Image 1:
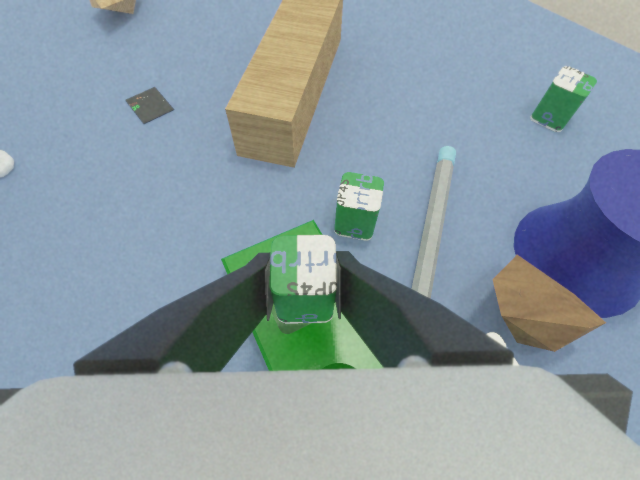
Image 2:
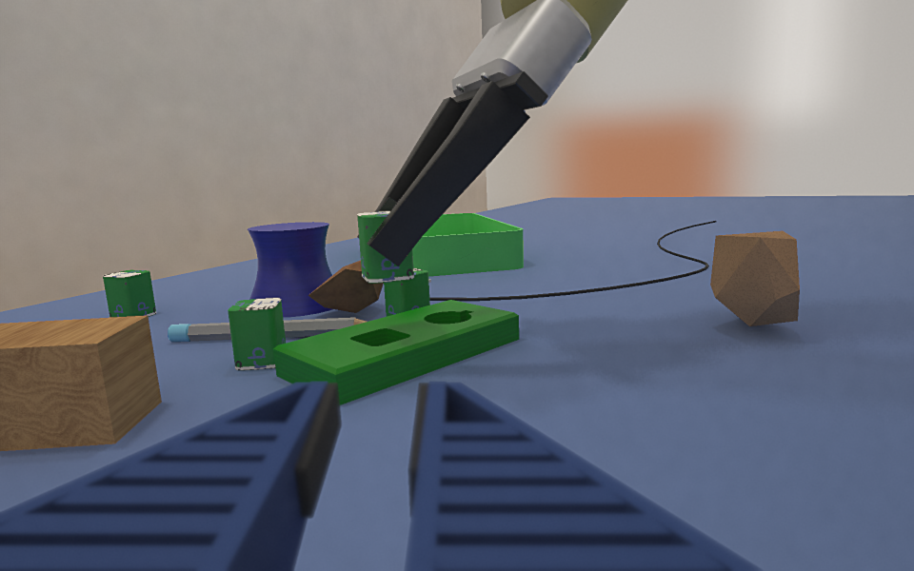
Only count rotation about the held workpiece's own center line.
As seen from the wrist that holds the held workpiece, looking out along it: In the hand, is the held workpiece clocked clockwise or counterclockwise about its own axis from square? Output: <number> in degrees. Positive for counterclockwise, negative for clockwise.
0

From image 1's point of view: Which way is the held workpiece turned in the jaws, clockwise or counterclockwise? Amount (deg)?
0 degrees
